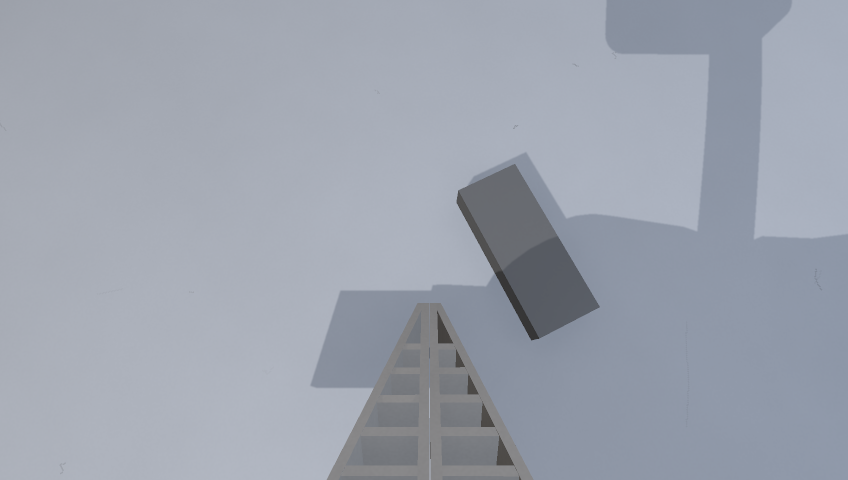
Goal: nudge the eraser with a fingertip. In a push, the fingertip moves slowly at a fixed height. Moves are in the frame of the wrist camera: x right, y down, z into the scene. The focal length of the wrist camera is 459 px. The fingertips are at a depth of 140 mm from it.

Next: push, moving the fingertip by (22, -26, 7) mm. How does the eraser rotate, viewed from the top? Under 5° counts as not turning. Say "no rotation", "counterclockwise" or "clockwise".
clockwise

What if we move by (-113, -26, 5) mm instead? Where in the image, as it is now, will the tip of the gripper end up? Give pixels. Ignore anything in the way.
(67, 232)
